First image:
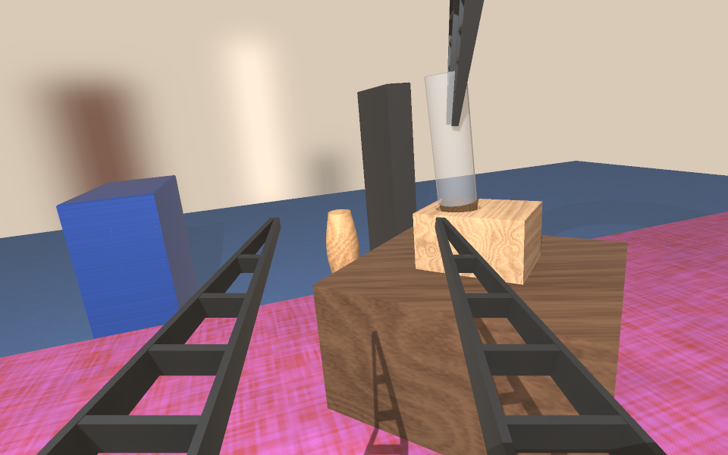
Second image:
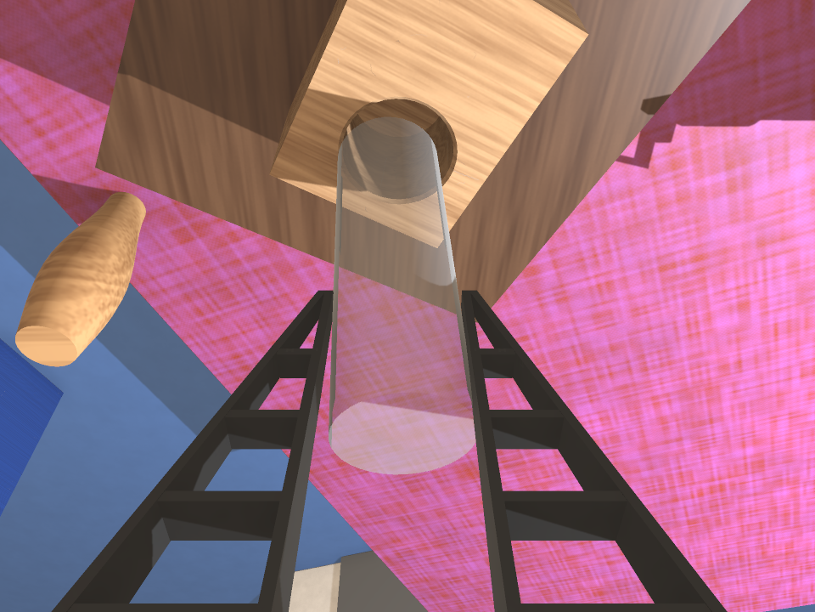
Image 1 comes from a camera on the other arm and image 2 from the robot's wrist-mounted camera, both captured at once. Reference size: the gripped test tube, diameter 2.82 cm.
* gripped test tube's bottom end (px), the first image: (457, 202)
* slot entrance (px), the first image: (458, 206)
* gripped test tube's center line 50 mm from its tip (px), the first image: (450, 134)
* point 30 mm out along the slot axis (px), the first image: (457, 166)
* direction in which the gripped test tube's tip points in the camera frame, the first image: [0.16, 0.94, 0.31]
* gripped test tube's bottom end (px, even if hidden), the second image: (387, 159)
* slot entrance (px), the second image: (397, 153)
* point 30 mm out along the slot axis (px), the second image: (396, 212)
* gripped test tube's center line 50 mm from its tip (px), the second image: (395, 283)
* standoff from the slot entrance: 3.1 mm
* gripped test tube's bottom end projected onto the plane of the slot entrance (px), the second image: (387, 154)
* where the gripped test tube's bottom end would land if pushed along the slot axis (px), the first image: (457, 206)
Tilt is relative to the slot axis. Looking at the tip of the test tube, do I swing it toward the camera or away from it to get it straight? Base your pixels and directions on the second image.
Away
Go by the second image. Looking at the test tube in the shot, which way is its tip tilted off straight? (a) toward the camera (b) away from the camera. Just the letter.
a
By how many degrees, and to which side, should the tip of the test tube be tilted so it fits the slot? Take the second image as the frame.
3° to the right
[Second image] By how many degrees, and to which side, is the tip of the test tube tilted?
3° to the left
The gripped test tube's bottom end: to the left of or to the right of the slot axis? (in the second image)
left
